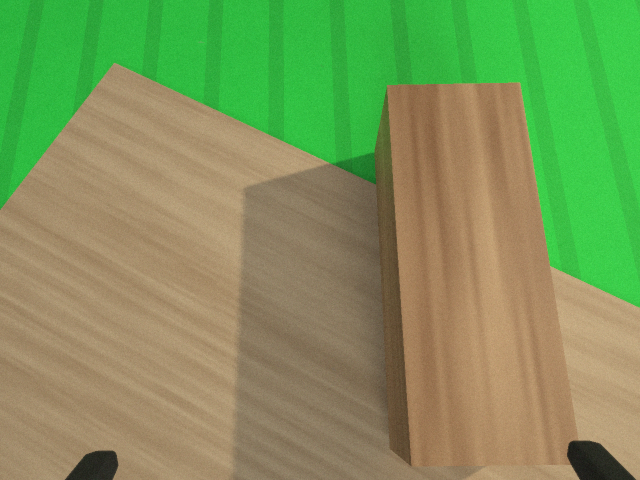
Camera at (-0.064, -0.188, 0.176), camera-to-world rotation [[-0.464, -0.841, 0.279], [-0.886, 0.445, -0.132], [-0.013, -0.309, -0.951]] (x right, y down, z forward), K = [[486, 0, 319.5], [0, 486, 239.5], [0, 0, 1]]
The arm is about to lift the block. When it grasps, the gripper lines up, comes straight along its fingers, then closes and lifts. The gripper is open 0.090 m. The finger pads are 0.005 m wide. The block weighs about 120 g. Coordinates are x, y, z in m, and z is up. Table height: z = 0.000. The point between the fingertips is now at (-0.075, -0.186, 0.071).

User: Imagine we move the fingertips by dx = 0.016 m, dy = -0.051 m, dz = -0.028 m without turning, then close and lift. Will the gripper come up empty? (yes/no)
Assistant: no

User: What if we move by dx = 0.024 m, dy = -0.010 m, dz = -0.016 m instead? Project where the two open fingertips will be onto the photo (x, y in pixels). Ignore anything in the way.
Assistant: (148, 338) and (513, 330)

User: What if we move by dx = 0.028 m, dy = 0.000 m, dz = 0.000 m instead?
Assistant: (72, 332) and (487, 323)

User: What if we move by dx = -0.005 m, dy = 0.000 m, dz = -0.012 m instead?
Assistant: (148, 476) and (556, 467)

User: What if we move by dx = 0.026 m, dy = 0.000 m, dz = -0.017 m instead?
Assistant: (109, 349) and (471, 341)
